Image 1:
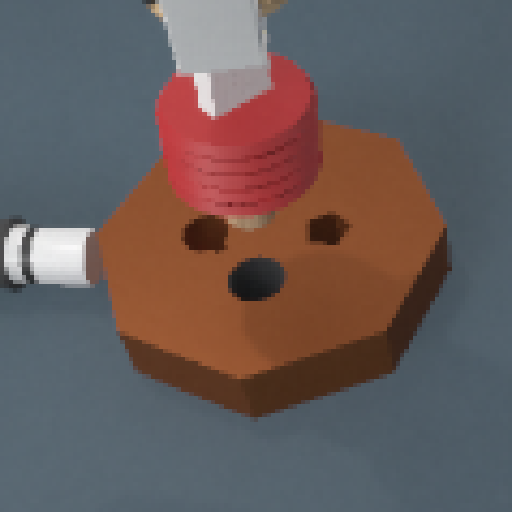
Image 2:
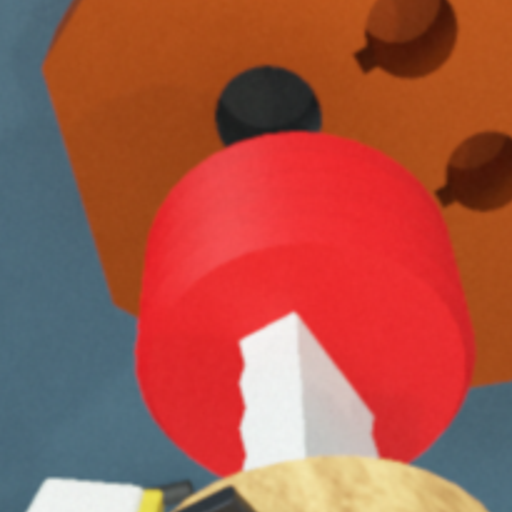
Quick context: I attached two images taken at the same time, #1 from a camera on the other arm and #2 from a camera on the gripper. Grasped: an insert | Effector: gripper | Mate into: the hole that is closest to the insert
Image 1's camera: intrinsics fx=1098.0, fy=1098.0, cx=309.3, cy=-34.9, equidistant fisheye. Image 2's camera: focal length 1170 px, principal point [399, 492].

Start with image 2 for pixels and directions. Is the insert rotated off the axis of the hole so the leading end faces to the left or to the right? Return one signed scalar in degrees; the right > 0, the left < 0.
+1
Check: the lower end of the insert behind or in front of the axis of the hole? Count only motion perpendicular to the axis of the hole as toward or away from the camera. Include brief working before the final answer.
Image 2: leading end at [295, 205], hole at [268, 119]
Image 1: leading end at [251, 210], hole at [256, 279]
Let g be the gap along the axis, d the offset away from image 2's camera, and s the offset to the right in image 2
s ≈ 2.5 mm
In image 2 it looks 10.7 mm out along the axis: 0.35 g + 0.94 d - 0.02 s = 10.7
In image 1 it looks 16.4 mm out along the axis: 0.67 g - 0.03 d + 0.75 s = 16.4
Solving: g = 21.8 mm, d = 3.3 mm
Answer: Behind
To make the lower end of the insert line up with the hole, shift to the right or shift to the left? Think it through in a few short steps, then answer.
Leading end at [295, 205], hole at [268, 119]
Gap along the axis ≈ 22.0 mm
Pushed straight in, it lands at [288, 140]
Its miss has a component of 17.3 px to the right
Scale that way ≈ 7.04 px/mm
Offset = 17.3 / 7.04 = 2.5 mm
Answer: Left
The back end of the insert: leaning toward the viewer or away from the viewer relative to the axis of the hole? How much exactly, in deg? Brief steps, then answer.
If it were straight, the insert would be seen about 24° from end-on
It's seen about 29° from end-on
Its back end leans 29 - 24 = 5° away from the viewer, so its leading end points toward the viewer
Answer: Away, 5°
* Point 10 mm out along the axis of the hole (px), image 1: [249, 253]
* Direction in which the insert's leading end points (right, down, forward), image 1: [0.06, 0.83, 0.55]
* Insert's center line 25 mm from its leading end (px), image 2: [304, 316]
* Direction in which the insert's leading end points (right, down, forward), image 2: [-0.10, -0.68, 0.72]
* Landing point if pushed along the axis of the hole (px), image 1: [267, 269]
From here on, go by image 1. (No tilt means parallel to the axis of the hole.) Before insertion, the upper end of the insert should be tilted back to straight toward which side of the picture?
Left
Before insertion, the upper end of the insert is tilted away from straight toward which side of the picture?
Right
